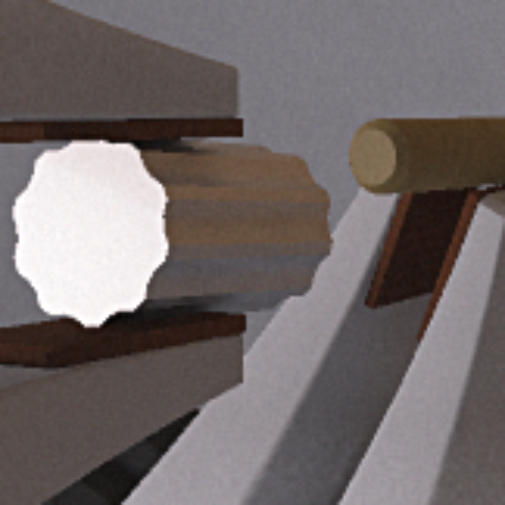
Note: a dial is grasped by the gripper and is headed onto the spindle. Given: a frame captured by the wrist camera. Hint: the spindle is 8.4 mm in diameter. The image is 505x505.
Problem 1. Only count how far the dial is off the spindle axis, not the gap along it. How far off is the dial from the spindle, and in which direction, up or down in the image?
6 mm down

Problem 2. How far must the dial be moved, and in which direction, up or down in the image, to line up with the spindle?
6 mm up

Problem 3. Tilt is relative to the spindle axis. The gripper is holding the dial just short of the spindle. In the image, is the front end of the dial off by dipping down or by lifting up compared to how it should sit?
down

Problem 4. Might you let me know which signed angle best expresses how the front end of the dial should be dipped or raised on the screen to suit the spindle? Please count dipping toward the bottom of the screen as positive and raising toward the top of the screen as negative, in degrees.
-4°

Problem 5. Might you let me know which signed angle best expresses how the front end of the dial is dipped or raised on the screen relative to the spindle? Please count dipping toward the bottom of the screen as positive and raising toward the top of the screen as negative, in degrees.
+4°

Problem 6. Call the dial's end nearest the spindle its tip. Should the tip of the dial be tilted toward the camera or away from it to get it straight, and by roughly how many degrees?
Toward the camera, 7°

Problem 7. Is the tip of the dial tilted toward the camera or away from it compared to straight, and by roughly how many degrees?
Away from the camera, 7°

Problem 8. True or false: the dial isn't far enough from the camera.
True

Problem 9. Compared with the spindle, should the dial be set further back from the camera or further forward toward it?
Further back

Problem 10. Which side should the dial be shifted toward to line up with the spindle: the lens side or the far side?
the far side
